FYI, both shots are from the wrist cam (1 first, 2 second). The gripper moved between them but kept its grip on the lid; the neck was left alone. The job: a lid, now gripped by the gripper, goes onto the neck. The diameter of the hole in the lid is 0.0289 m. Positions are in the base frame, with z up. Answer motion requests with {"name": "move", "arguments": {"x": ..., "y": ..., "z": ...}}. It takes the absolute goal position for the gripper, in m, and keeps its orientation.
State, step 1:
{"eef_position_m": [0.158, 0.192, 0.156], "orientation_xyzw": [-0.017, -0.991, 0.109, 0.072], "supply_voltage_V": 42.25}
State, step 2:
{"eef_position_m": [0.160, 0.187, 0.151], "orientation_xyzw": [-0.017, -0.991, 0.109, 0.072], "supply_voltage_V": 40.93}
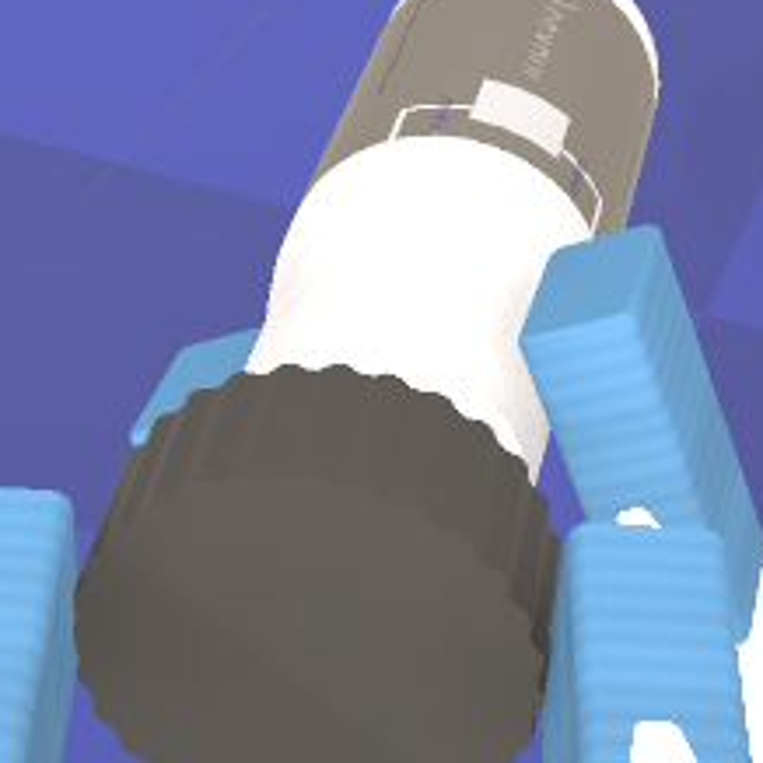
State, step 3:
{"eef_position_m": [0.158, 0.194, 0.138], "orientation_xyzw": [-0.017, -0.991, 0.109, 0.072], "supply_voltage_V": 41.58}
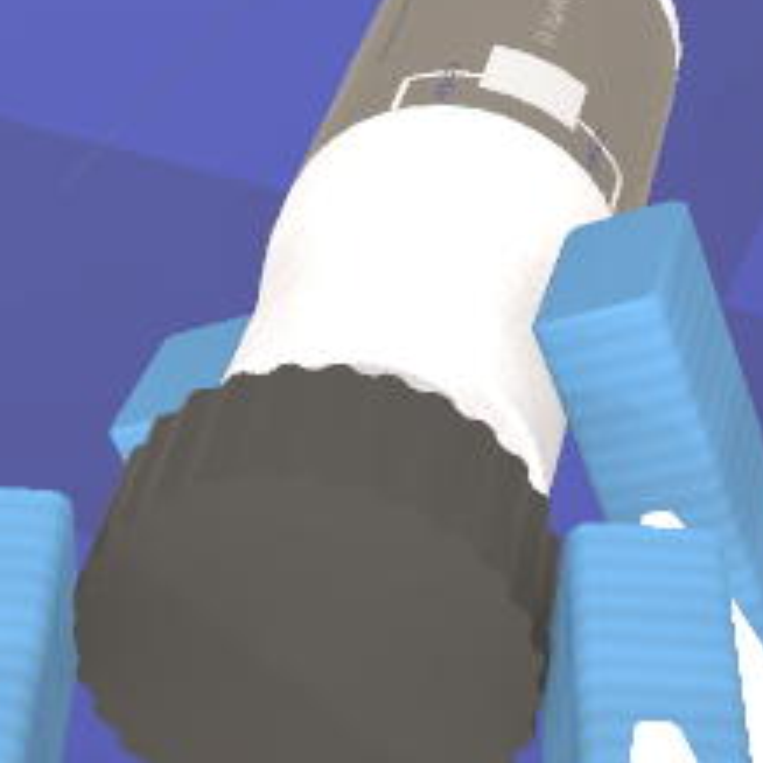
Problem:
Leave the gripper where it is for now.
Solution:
{"name": "move", "arguments": {"x": 0.158, "y": 0.194, "z": 0.138}}
